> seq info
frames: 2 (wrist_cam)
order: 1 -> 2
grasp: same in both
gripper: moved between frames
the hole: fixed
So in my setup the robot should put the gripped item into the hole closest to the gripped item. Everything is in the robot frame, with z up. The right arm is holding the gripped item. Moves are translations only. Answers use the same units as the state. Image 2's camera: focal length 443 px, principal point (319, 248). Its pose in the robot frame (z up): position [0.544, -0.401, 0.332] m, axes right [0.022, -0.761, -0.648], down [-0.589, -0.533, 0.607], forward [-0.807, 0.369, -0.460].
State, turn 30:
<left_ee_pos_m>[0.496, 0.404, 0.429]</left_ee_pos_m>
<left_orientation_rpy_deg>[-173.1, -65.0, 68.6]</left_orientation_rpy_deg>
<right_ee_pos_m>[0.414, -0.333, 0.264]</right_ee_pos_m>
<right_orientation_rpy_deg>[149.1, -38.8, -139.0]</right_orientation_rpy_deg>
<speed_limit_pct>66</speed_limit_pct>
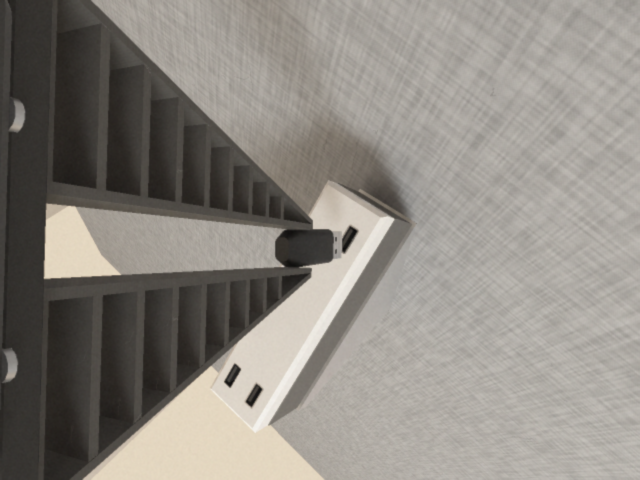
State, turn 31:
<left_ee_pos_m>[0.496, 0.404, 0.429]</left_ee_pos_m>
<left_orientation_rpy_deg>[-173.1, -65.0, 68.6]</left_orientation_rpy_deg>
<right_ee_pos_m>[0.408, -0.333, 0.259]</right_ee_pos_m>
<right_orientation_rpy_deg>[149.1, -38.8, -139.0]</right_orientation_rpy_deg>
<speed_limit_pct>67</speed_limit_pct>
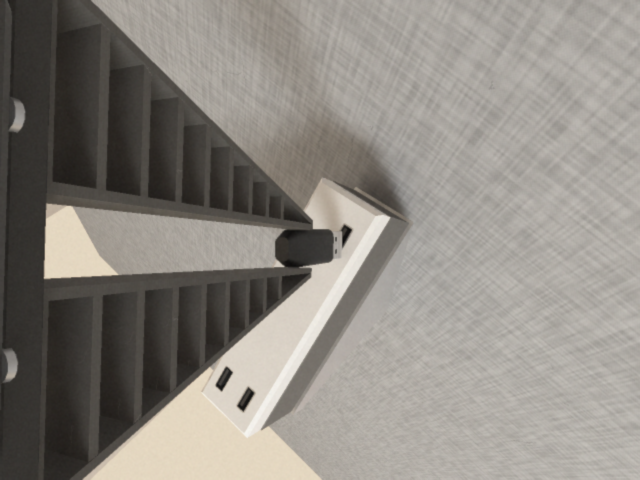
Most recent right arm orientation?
[149.1, -38.8, -139.0]

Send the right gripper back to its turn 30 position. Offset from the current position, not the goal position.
[0.006, 0.000, 0.005]

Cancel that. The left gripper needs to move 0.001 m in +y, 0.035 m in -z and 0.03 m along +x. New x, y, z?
[0.526, 0.405, 0.394]
